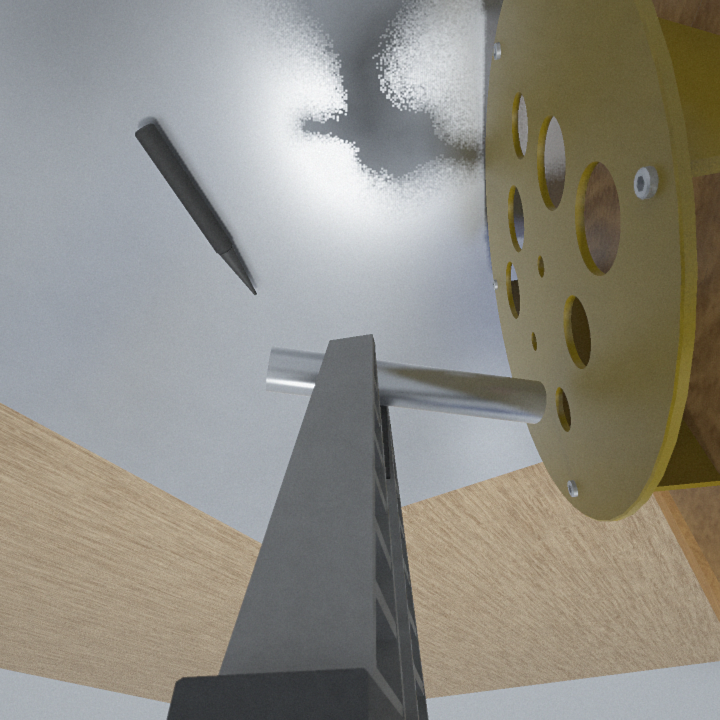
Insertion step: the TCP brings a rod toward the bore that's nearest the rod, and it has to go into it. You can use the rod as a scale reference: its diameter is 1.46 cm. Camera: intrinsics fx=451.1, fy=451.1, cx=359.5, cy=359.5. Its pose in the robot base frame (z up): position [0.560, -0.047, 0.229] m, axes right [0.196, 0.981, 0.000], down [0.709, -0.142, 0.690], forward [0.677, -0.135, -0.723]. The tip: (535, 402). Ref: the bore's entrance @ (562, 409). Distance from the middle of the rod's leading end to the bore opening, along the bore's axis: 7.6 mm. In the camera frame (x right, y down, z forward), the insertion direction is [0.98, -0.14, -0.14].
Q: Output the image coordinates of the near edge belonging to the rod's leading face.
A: (546, 402)
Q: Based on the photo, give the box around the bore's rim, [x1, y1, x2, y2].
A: [555, 387, 570, 432]
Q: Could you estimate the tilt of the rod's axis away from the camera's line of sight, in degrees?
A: 62
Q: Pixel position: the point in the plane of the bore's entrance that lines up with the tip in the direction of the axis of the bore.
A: (558, 399)
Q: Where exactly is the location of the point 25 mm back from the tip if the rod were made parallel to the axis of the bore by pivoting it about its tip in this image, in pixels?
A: (460, 411)
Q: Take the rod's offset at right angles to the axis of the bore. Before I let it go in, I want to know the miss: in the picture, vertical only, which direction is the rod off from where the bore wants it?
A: Up
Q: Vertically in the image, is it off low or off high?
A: High
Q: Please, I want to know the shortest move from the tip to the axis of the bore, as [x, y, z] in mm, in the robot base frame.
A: [-0.3, 0.0, 4.6]
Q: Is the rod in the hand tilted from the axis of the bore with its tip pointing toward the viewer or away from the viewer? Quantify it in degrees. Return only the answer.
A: 16° away
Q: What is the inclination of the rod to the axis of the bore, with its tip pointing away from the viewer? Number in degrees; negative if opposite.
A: 16
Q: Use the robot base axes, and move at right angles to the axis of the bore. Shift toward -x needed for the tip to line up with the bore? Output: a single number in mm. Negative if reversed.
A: 0.3
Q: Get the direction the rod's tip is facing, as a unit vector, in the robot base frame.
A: [0.36, 0.93, 0.01]
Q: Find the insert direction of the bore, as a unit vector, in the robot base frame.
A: [0.00, 1.00, 0.00]
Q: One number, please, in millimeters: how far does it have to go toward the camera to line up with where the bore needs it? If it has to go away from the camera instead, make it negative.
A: +3.1 mm
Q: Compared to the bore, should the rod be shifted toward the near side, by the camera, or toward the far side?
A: Toward the near side, 3.1 mm.
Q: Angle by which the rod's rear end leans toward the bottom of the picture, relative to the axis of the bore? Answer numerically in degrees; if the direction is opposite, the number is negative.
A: -13
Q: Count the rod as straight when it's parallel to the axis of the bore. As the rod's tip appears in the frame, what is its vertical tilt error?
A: Tip tilted down
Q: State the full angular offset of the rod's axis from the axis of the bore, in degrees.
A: 21
